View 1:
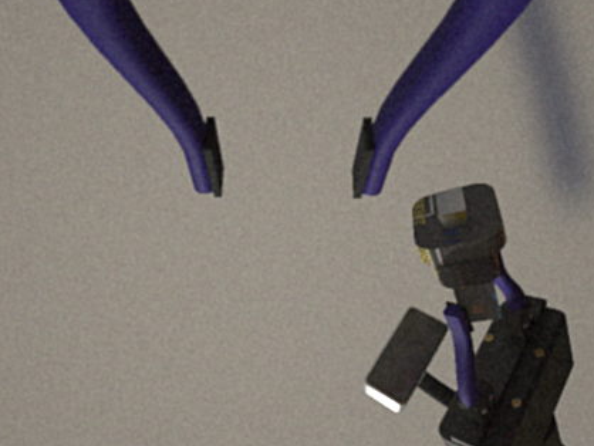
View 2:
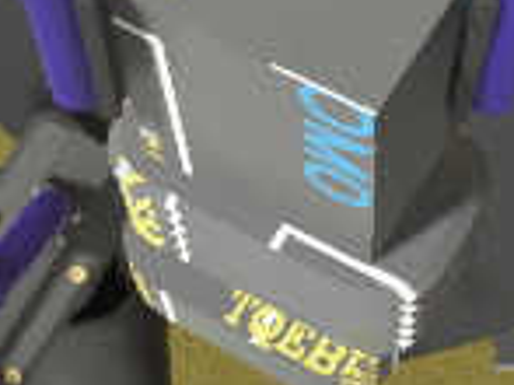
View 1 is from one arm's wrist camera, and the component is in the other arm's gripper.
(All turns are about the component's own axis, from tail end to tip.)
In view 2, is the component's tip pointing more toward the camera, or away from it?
Away
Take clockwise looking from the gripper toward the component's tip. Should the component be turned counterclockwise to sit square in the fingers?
Yes
